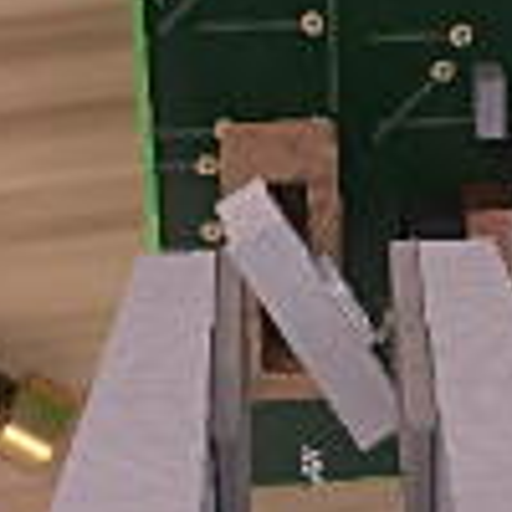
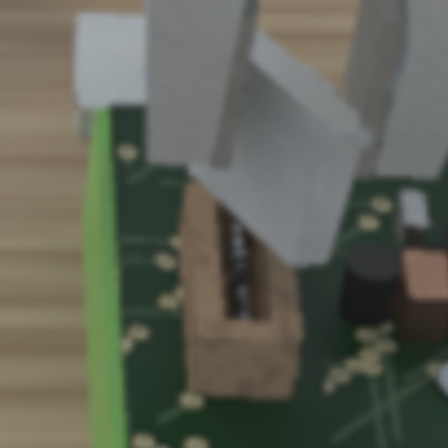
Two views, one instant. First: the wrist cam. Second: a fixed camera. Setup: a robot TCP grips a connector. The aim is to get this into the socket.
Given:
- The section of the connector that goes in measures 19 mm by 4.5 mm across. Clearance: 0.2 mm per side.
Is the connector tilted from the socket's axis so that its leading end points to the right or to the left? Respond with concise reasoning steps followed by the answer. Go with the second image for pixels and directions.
Leading end at (255, 218)
10 mm back along its center line: (280, 131)
If it were straight, that would be at (268, 138)
The difference has a component of 11.0 px to the right
At about 10.12 px/mm, that's 11.0 / 10.12 = 1.1 mm
Its rear end leans asin(1.1 / 10) = 6° that way, so its leading end points to the left
Answer: left
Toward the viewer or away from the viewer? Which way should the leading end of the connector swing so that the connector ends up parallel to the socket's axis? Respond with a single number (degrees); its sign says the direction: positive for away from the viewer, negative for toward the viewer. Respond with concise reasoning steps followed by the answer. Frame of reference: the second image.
Leading end at (255, 218)
10 mm back along its center line: (280, 131)
If it were straight, that would be at (268, 138)
The difference has a component of 10.4 px away from the viewer
At about 5.97 px/mm, that's 10.4 / 5.97 = 1.7 mm
Its rear end leans asin(1.7 / 10) = 10° that way, so its leading end points toward the viewer
Answer: +10
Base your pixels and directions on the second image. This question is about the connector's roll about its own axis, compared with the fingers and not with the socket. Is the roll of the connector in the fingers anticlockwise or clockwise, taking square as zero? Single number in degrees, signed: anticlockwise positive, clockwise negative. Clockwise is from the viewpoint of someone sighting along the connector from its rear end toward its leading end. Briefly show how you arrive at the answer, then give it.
Across its leading end, its midline runs from (237, 220) to (273, 216)
Square in the fingers, that would run from (234, 214) to (277, 221)
So it's rolled about 30° anticlockwise
Answer: +30
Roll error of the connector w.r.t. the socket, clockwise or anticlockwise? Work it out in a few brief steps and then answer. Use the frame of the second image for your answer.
Across its leading end, its midline runs from (237, 220) to (273, 216)
Matched to the socket, that would run from (234, 214) to (277, 221)
So it's rolled about 29° anticlockwise
Answer: anticlockwise
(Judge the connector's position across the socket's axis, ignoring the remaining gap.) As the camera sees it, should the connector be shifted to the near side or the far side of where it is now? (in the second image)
the near side
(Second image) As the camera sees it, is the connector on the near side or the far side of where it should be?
the far side
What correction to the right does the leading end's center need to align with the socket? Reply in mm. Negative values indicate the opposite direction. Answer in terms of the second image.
-0.6
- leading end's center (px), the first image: (294, 276)
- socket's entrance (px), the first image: (284, 279)
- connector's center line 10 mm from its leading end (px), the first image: (311, 312)
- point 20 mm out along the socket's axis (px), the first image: (286, 394)
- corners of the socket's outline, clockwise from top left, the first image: (252, 183), (307, 180), (315, 371), (262, 374)
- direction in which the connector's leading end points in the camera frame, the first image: [-0.23, -0.19, 0.96]
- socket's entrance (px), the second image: (243, 260)
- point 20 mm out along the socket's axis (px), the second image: (268, 100)
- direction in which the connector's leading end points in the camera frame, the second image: [-0.20, 0.83, 0.52]
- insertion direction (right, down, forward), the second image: [-0.06, 0.76, 0.65]
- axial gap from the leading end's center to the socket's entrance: 3.8 mm
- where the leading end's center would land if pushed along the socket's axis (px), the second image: (251, 247)
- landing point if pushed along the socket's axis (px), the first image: (294, 257)
